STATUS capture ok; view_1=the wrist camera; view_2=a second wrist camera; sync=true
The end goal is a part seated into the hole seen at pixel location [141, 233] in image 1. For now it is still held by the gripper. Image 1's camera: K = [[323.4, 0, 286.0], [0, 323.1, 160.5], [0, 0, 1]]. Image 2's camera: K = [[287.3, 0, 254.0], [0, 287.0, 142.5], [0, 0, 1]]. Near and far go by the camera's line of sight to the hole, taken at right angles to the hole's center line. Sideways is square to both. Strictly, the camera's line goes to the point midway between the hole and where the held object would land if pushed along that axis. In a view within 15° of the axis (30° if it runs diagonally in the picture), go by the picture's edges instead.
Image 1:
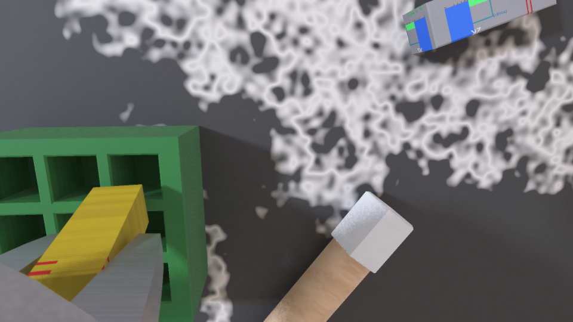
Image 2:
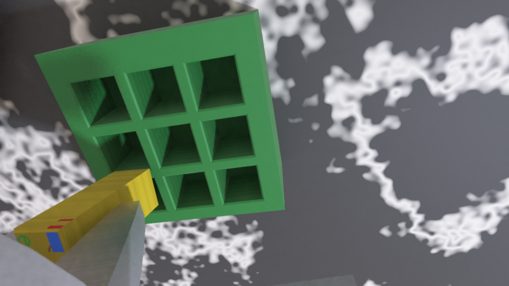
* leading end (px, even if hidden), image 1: [122, 204]
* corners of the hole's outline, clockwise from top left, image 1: [116, 212], [162, 211], [166, 252], [121, 254]
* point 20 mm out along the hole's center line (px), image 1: [117, 261]
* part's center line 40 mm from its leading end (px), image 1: [75, 294]
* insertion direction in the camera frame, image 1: [-0.07, -0.21, 0.97]
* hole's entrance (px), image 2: [122, 153]
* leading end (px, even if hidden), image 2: [137, 187]
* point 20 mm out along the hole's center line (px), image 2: [94, 183]
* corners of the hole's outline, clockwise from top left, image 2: [94, 137], [134, 131], [149, 169], [111, 174]
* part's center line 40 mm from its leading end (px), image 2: [48, 252]
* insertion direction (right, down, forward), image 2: [0.05, -0.45, 0.89]
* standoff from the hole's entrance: 4.5 mm
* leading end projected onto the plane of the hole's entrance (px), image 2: [142, 180]
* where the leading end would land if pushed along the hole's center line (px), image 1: [128, 199]
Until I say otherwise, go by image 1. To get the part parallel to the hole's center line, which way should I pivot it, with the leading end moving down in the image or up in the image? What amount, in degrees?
down, 11.6°
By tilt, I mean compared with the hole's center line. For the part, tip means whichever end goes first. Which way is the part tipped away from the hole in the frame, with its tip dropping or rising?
rising
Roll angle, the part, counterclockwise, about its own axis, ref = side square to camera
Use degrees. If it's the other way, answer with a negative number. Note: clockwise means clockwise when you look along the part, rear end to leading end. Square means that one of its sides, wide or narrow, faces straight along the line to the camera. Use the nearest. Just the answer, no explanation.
31.7
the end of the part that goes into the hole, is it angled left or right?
left
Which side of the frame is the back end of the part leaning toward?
Right
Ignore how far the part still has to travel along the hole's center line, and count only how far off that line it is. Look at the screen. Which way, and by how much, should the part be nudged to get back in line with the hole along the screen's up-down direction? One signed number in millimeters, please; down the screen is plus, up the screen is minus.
+12.9 mm
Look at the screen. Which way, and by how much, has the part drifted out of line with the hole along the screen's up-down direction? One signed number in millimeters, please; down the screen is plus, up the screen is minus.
-12.9 mm
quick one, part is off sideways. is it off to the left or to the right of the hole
to the left
